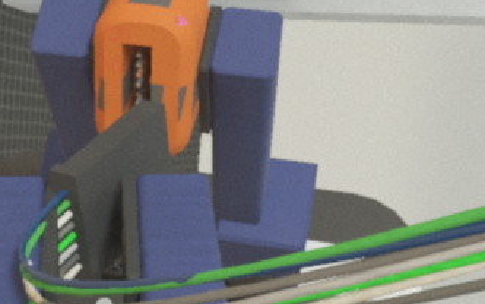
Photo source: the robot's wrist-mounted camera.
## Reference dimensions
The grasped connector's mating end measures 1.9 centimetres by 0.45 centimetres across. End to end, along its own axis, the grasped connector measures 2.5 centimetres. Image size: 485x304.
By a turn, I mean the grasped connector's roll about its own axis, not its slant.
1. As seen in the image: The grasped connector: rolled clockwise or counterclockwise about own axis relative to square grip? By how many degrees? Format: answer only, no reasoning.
Counterclockwise, 9°

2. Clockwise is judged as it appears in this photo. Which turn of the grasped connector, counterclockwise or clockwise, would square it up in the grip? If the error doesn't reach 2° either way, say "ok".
Clockwise

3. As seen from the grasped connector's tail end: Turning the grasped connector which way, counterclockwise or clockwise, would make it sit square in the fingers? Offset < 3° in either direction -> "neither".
Clockwise

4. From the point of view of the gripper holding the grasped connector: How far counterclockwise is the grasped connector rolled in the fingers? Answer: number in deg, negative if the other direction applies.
+9

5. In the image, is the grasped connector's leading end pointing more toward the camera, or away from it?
Away
